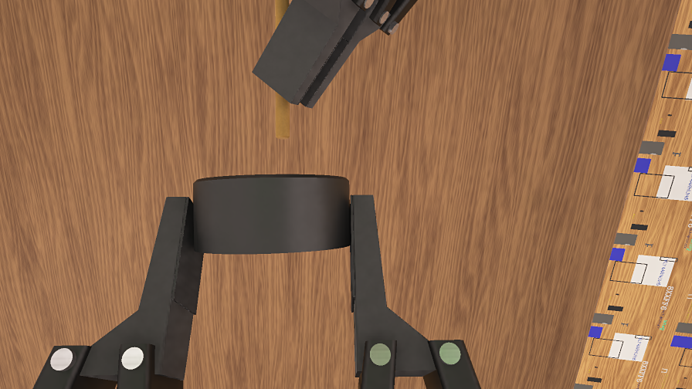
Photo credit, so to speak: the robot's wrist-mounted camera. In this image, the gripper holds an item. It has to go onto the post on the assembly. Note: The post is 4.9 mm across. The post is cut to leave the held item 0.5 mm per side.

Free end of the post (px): [282, 138]
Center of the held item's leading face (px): [273, 180]
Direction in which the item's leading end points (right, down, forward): [-0.03, -1.00, 0.03]

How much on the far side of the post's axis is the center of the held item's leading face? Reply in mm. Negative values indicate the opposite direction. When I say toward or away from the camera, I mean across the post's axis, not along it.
-32

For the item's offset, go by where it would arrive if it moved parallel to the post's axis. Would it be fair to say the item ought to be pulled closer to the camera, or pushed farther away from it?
pushed

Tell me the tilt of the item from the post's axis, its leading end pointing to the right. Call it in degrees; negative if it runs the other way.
-1

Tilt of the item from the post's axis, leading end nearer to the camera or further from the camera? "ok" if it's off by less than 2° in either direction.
ok
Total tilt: 1°
